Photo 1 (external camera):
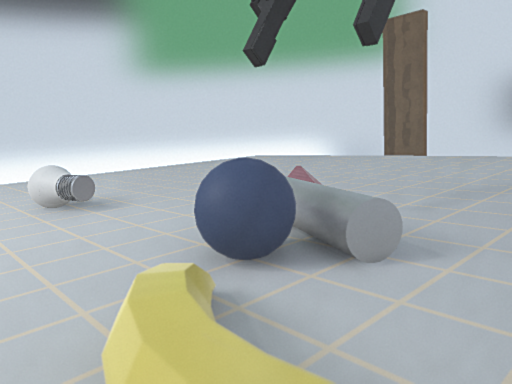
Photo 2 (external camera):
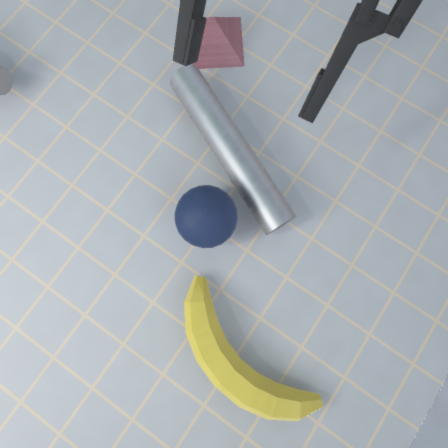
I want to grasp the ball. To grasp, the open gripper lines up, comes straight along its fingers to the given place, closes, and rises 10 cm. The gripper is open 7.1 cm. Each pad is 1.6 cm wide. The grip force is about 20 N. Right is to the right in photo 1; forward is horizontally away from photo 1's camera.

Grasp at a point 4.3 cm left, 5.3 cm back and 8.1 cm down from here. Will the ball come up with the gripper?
Yes
